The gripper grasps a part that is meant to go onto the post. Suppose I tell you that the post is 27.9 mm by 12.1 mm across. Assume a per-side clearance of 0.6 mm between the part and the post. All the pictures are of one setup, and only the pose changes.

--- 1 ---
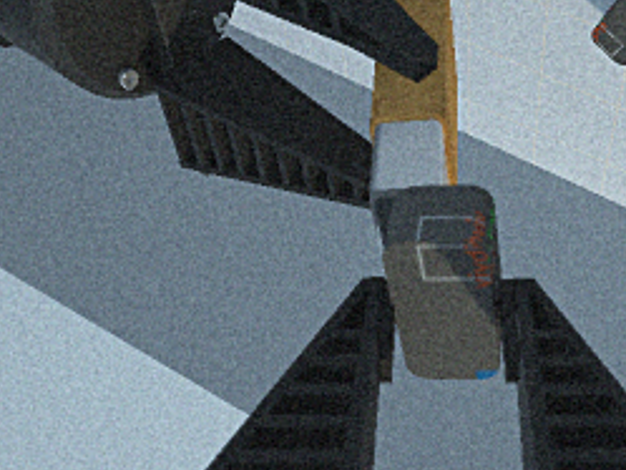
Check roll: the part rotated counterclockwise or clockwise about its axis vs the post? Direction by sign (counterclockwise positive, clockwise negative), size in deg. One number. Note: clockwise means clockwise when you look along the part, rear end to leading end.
+1.7
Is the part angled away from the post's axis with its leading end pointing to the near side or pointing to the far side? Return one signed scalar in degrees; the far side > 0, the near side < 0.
+2.8
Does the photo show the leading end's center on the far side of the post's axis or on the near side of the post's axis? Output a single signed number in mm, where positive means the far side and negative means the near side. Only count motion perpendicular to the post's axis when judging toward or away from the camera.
-0.6
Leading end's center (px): (452, 258)
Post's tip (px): (413, 248)
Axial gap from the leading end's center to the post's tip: 2.8 mm

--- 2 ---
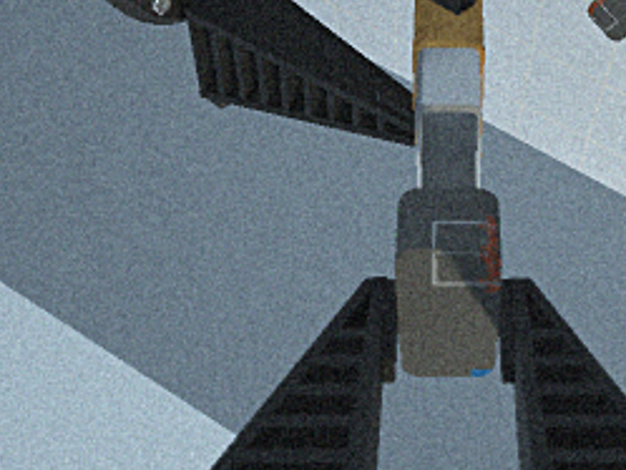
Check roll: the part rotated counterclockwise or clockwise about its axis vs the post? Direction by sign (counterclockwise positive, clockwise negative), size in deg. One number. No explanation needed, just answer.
0.0
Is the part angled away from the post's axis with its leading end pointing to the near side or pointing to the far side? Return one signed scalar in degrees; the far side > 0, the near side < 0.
0.0
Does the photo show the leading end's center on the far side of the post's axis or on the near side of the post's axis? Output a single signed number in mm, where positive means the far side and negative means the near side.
0.0
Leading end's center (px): (448, 257)
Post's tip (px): (448, 165)
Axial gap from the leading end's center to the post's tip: 24.4 mm
